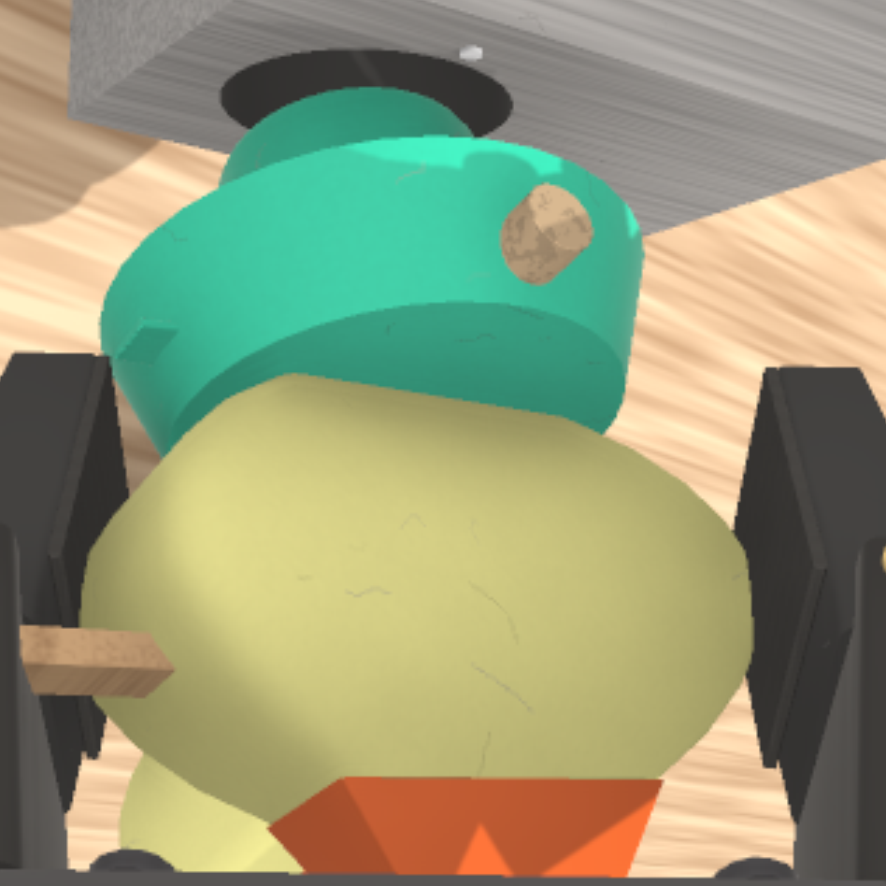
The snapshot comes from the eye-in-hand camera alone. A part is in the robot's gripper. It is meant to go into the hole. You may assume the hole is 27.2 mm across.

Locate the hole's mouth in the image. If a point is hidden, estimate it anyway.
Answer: (366, 105)

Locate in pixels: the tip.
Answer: (348, 172)

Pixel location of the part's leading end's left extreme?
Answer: (223, 186)

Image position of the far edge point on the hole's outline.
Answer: (365, 153)

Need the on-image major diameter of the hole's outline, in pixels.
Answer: 293

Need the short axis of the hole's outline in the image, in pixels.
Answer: 104

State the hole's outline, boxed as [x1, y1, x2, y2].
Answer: [220, 48, 512, 153]

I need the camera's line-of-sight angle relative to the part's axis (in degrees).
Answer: 53

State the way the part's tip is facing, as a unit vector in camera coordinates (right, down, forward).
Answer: [-0.18, -0.90, 0.40]

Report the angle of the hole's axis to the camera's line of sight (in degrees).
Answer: 70

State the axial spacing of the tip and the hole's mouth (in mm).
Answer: 5

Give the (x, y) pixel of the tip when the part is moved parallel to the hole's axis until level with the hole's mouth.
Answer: (349, 122)

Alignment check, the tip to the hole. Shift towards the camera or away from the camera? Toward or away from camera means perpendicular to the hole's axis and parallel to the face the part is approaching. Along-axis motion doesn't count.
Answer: Towards

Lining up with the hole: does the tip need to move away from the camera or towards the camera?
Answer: Towards

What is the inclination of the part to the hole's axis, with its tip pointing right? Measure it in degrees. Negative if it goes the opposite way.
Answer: -10

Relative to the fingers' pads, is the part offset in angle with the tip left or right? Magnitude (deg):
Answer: 11° left

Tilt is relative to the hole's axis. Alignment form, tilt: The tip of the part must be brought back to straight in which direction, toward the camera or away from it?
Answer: The tip must be brought back 20° toward the camera.

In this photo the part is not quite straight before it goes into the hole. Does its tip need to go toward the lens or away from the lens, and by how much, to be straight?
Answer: Toward the lens, 20°

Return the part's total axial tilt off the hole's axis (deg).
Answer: 22
